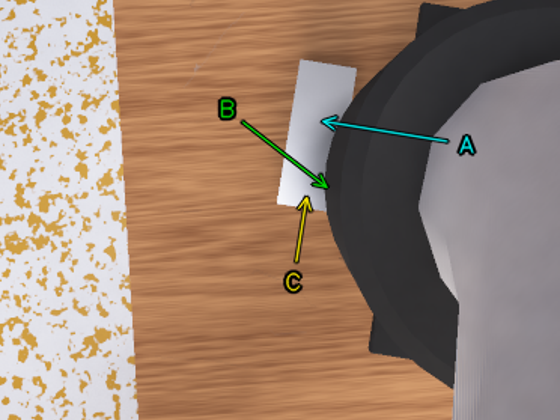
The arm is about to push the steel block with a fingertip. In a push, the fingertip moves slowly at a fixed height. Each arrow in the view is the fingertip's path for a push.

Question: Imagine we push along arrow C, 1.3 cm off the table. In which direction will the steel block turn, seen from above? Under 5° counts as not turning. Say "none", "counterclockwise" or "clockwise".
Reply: none
